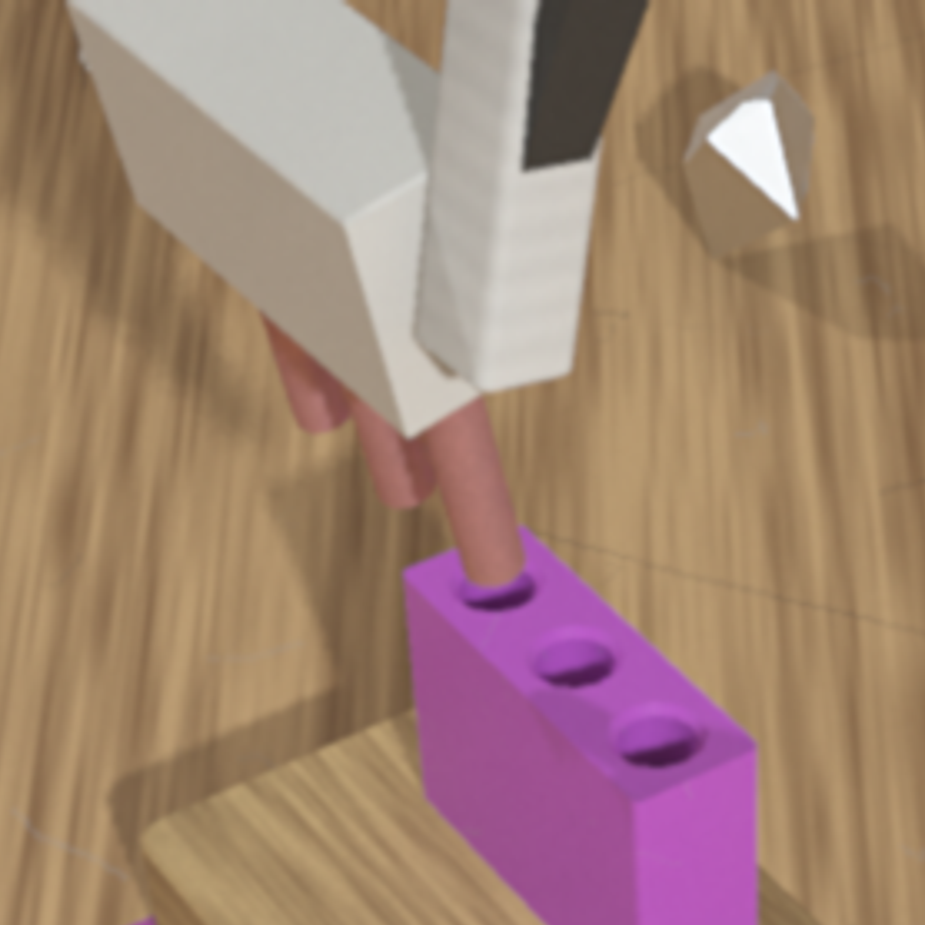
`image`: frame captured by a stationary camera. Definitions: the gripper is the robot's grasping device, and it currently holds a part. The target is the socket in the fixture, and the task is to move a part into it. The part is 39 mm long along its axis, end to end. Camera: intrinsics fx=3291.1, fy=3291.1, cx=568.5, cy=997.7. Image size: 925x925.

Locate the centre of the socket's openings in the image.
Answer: (574, 656)
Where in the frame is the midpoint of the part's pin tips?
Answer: (407, 486)
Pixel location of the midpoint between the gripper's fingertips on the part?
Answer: (310, 209)
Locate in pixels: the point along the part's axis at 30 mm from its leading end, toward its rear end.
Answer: (310, 164)
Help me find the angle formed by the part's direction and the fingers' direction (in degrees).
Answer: 21°
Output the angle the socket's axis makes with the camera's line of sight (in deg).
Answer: 51°
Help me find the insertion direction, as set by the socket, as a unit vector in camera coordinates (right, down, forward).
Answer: [0.04, 0.71, 0.70]
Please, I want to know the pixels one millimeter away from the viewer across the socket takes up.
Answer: 7.8
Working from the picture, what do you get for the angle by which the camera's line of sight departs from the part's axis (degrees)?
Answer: 49°
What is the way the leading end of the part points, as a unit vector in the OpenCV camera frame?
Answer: [0.18, 0.62, 0.76]
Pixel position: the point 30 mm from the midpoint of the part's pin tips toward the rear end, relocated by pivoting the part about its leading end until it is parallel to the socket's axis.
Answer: (374, 131)
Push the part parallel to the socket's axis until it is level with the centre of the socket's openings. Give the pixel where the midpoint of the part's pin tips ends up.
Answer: (426, 703)
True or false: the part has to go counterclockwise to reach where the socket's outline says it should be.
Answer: False.
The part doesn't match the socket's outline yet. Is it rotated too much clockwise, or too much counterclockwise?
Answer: It's rotated too much counterclockwise.
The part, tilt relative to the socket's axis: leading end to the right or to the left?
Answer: Right
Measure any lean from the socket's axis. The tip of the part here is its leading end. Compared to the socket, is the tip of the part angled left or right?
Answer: Right.
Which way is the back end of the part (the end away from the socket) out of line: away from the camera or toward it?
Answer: Toward it
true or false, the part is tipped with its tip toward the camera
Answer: false
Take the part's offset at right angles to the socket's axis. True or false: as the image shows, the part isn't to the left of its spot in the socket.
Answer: False
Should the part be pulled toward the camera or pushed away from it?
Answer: pushed
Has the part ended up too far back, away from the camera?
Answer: No
